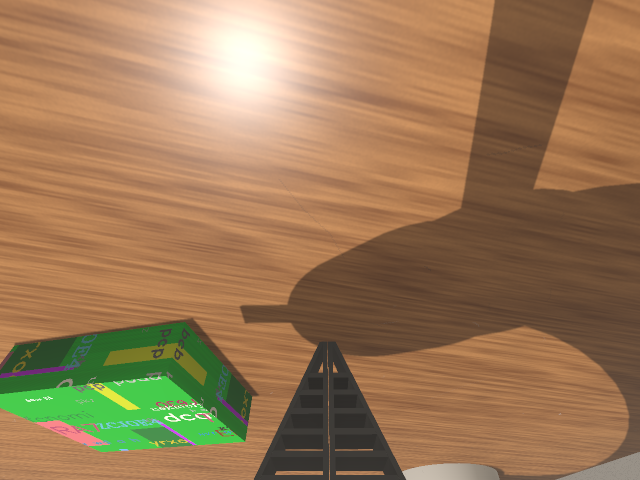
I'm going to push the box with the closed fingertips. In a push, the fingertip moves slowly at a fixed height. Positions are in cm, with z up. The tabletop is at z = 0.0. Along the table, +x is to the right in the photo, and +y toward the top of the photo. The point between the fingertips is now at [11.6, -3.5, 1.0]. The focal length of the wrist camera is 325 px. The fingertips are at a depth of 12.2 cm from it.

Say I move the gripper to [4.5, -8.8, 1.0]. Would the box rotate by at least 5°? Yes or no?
Yes

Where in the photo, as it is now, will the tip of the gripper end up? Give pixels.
[179, 405]

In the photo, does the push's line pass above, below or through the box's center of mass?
Below it
